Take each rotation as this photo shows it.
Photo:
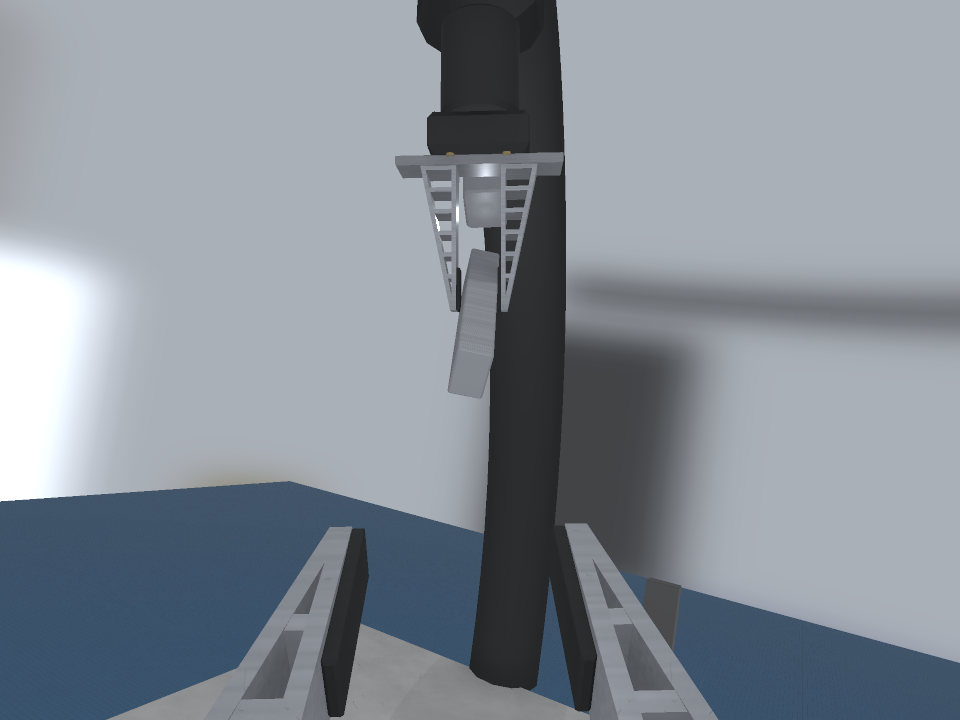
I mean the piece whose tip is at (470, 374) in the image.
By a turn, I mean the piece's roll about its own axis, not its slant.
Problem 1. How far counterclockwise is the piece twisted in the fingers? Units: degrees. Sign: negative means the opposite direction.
-14
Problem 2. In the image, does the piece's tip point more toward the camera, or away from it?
Toward
